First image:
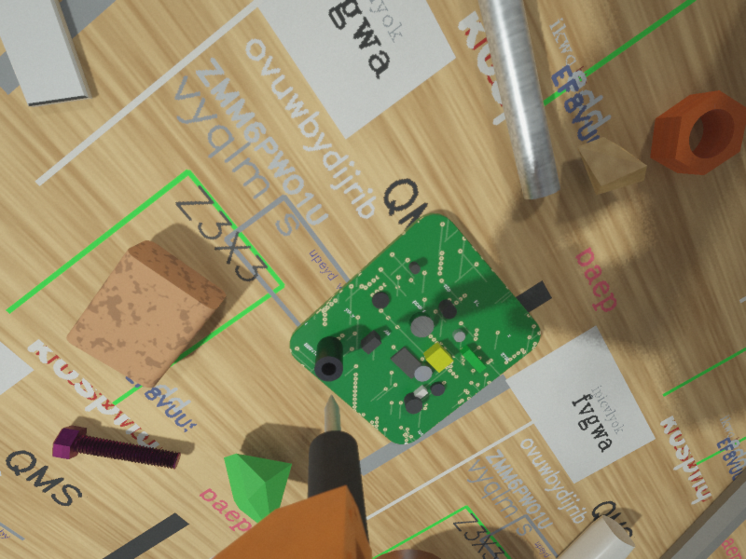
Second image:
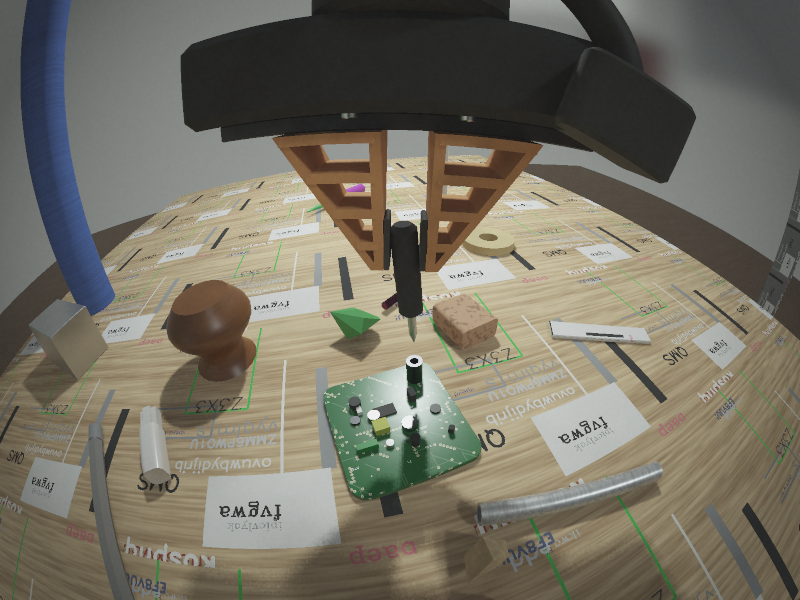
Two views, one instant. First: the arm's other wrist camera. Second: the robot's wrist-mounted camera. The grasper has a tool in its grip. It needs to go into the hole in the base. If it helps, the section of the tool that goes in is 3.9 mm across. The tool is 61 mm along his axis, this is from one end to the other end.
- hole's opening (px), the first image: (328, 369)
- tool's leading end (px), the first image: (331, 395)
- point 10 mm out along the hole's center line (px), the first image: (327, 387)
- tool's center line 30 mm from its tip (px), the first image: (335, 487)
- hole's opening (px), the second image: (414, 360)
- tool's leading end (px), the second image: (413, 341)
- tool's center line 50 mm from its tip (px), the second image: (405, 248)
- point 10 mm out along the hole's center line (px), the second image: (414, 346)
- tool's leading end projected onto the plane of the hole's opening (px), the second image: (414, 362)
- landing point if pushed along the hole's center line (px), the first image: (332, 368)

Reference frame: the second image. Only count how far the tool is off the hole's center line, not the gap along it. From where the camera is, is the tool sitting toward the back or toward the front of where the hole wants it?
front

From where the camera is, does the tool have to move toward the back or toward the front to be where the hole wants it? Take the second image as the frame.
back

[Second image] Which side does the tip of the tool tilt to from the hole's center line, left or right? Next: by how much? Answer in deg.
right, 3°

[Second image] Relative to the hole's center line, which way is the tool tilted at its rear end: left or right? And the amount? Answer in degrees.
left, 3°

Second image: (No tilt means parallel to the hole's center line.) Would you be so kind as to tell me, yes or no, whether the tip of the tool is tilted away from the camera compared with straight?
Yes
